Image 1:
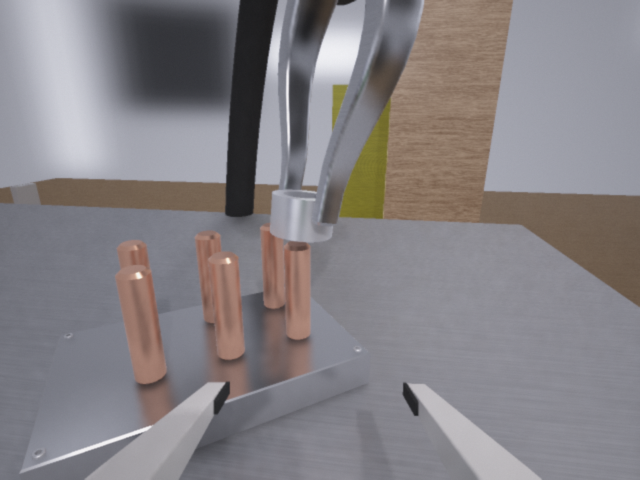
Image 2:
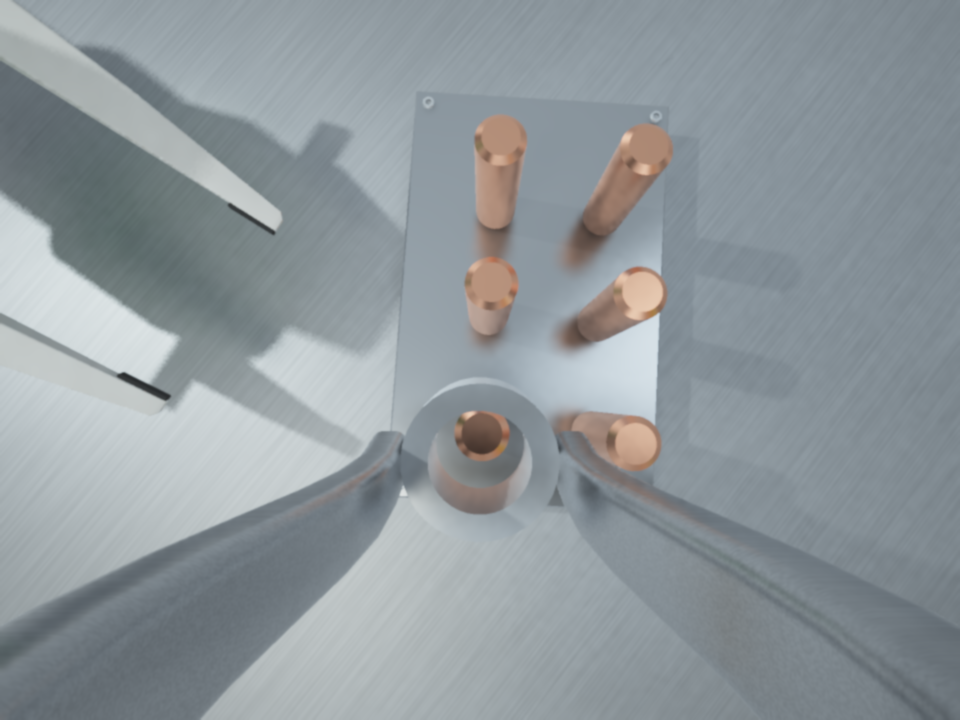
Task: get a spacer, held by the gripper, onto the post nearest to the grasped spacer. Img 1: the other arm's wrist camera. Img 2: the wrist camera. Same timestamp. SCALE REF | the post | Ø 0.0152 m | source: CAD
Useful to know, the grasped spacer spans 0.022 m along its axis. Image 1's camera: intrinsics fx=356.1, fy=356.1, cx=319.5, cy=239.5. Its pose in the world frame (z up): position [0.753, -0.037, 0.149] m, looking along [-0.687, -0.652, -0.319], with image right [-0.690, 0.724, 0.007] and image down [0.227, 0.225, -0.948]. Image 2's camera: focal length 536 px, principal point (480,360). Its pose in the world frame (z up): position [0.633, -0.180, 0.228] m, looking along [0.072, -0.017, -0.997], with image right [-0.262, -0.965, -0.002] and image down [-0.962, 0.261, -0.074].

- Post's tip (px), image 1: (297,243)
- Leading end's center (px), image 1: (301,233)
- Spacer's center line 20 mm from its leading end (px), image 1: (304,198)
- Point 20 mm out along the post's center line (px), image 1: (296,208)
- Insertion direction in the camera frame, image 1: [-0.01, 0.95, 0.32]
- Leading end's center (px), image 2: (480,444)
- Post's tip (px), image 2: (481,433)
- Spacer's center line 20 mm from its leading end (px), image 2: (479,461)
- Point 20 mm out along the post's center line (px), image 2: (482,439)
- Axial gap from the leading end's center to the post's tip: 5.6 mm
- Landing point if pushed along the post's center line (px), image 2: (480,442)
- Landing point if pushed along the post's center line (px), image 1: (301,242)
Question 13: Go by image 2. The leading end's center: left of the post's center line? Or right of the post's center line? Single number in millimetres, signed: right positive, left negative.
-0.5
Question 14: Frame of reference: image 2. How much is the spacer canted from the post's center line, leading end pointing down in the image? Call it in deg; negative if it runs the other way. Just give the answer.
-5.9
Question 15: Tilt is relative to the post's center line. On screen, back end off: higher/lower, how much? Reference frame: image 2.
Lower, 5.9°
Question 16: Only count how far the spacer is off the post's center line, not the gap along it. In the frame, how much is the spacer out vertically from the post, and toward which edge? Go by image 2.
2.4 mm, toward the bottom edge
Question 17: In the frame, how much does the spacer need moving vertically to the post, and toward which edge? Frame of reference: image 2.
2.4 mm, toward the top edge
